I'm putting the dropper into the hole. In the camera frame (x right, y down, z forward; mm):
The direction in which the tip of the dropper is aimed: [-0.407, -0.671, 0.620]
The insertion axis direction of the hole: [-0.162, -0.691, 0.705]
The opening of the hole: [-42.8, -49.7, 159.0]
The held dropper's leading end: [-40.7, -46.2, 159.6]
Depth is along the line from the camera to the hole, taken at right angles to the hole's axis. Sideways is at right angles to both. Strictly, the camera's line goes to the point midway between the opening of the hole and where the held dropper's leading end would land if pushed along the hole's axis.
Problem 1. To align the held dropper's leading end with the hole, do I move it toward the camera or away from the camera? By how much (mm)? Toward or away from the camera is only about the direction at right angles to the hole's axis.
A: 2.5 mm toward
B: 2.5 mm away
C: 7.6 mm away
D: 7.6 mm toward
A

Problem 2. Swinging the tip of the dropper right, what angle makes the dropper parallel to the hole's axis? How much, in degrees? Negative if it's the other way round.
15

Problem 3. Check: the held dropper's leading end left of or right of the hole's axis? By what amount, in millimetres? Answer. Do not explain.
right, 2.3 mm
